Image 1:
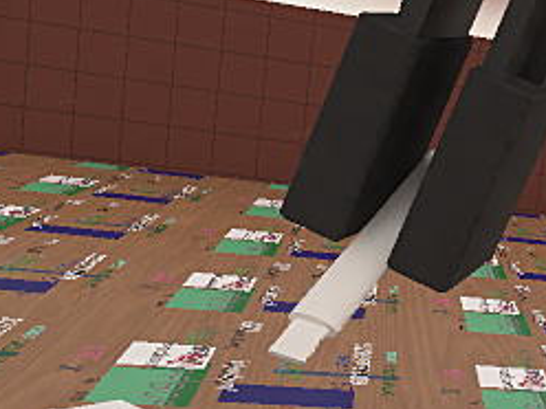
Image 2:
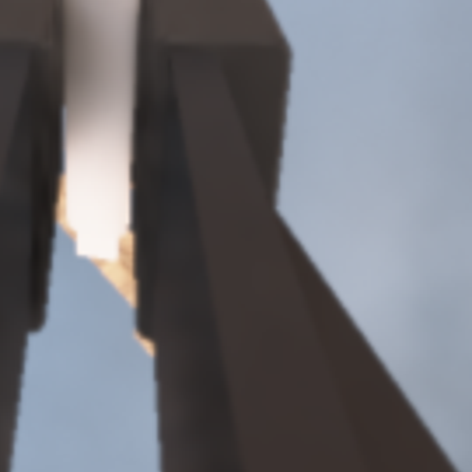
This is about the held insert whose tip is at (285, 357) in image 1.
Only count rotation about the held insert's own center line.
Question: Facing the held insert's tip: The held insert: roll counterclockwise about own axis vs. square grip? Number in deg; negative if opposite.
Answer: +9
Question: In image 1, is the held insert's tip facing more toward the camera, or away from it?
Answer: toward
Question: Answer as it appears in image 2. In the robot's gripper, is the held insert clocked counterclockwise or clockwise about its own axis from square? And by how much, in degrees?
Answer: 9° clockwise
